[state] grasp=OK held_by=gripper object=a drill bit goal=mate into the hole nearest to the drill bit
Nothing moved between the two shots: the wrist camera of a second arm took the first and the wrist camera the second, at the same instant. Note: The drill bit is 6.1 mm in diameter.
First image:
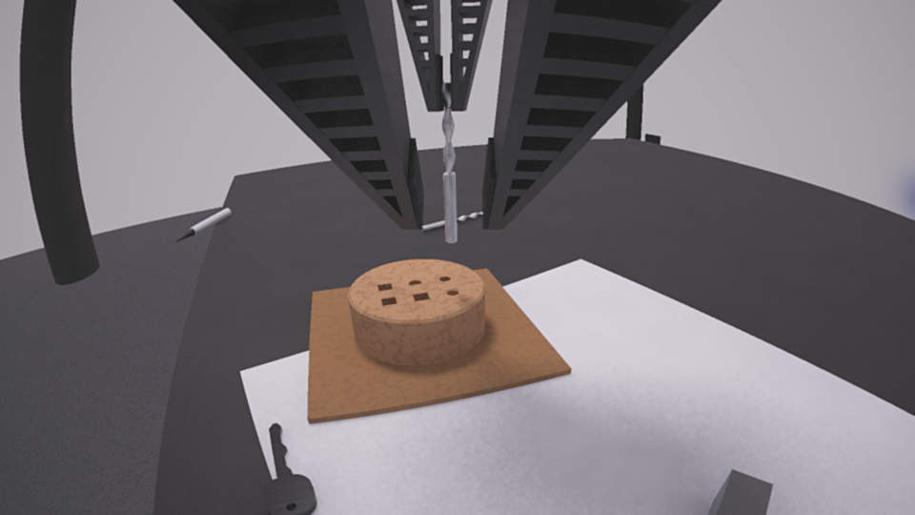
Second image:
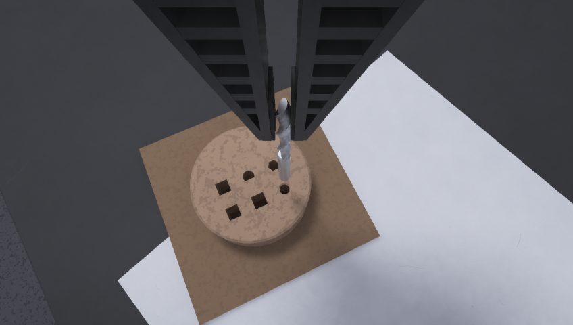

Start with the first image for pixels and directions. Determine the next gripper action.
It's lined up and straight, so slide it straight in.
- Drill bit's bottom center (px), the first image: (451, 241)
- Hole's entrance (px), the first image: (452, 292)
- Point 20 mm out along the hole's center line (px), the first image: (451, 258)
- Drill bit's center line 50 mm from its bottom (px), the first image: (448, 144)
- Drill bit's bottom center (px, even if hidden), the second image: (284, 176)
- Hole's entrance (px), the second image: (284, 189)
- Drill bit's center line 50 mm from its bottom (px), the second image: (283, 141)
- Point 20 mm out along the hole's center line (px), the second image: (284, 180)
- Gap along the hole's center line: 29.4 mm
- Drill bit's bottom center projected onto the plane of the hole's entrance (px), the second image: (284, 189)
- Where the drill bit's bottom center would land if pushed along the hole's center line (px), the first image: (452, 292)
